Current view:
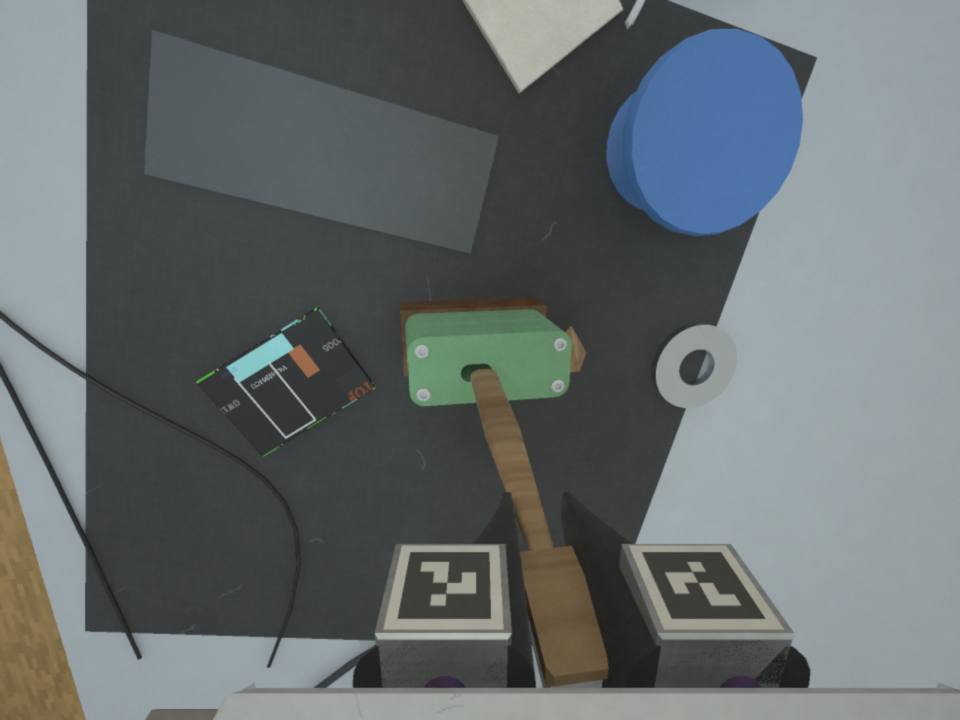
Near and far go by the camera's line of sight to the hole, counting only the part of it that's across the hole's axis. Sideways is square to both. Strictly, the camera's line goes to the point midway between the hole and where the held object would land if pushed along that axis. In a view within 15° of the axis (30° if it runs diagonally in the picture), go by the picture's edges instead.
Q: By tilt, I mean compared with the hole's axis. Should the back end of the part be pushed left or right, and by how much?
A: Right, 3°
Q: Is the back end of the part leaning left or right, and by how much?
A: Left, 3°
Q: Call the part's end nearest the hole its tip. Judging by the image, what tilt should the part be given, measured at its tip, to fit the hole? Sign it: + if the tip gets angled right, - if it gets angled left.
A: -3°
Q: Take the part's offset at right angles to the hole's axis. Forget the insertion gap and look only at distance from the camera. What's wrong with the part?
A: Too close to the camera.
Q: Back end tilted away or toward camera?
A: toward
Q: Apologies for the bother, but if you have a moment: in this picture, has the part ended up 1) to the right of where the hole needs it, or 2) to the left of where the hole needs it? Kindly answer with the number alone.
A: 1
